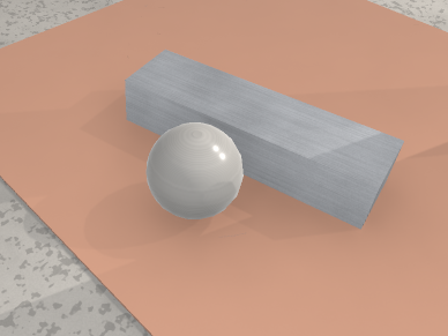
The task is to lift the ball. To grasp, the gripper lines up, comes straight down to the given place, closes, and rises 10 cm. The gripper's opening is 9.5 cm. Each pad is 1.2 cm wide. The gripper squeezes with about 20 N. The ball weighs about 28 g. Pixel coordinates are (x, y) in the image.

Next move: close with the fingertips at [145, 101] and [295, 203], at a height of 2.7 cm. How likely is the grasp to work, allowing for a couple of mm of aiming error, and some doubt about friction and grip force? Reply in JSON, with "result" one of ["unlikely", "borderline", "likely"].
{"result": "borderline"}
